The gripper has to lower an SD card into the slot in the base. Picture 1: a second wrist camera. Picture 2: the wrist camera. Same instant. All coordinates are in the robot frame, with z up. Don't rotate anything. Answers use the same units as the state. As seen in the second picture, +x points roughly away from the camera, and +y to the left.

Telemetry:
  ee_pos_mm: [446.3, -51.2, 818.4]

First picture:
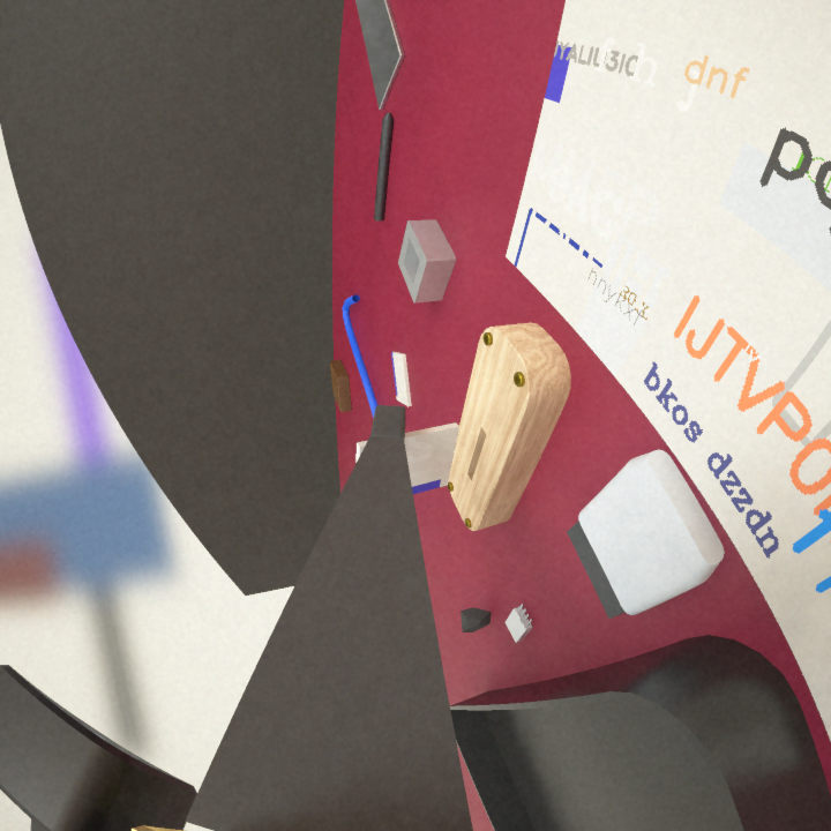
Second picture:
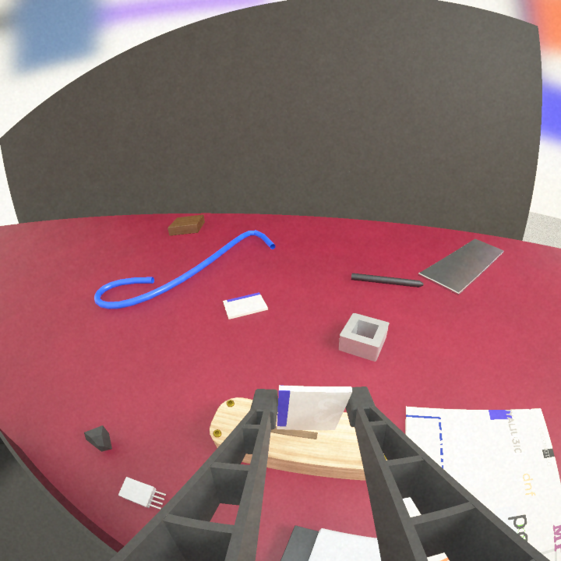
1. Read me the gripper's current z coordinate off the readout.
818.4
